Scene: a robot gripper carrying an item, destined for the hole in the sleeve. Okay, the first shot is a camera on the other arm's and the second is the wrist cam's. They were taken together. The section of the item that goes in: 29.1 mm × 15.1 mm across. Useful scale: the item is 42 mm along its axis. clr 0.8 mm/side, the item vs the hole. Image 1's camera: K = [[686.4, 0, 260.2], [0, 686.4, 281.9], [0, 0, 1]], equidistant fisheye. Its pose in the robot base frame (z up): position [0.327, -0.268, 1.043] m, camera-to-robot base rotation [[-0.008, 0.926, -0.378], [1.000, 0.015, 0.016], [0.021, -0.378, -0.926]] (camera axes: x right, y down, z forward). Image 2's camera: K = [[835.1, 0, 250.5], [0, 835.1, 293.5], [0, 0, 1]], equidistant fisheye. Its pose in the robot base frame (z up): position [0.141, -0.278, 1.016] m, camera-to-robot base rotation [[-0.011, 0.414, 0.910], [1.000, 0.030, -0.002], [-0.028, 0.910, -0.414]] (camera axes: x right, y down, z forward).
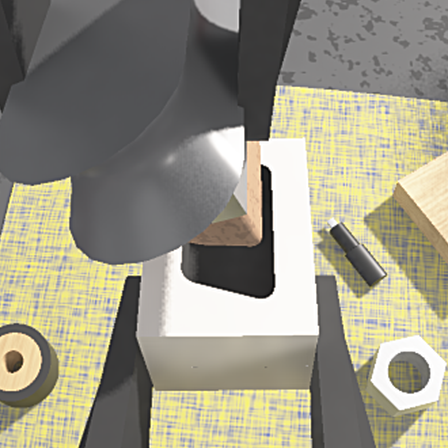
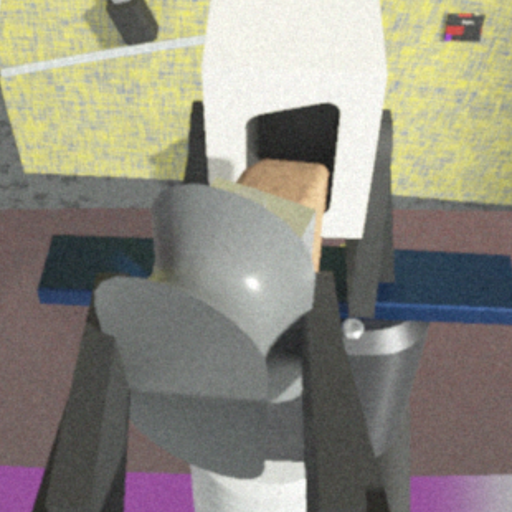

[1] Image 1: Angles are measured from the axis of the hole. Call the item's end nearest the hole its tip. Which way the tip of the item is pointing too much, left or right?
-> It points too much to the right.
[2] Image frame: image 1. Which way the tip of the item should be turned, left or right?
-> It should be turned to the left.
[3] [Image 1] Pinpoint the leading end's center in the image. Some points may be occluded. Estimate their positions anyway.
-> x=227, y=194
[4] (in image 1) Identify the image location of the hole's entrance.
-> x=228, y=227
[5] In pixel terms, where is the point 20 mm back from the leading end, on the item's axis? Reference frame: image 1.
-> x=175, y=118
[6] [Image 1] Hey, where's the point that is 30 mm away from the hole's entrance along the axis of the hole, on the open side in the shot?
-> x=221, y=109
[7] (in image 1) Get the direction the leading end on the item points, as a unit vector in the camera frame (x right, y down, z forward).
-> [0.36, 0.49, 0.80]
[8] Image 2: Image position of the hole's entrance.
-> x=290, y=161
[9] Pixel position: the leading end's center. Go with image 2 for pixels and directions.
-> x=290, y=203
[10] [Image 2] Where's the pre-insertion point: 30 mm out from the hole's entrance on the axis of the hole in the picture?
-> x=287, y=296
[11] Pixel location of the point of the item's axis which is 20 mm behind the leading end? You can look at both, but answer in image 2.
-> x=244, y=288
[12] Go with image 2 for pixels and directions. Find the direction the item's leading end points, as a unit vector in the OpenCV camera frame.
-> [0.40, -0.76, 0.51]
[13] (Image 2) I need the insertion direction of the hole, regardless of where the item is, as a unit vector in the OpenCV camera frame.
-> [0.05, -0.83, 0.55]
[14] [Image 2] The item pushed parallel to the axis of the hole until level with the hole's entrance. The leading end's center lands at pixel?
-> x=291, y=162
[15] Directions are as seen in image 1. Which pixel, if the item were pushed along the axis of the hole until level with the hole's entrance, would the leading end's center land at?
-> x=229, y=228
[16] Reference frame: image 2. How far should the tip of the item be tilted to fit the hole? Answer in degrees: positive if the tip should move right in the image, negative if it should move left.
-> -21°
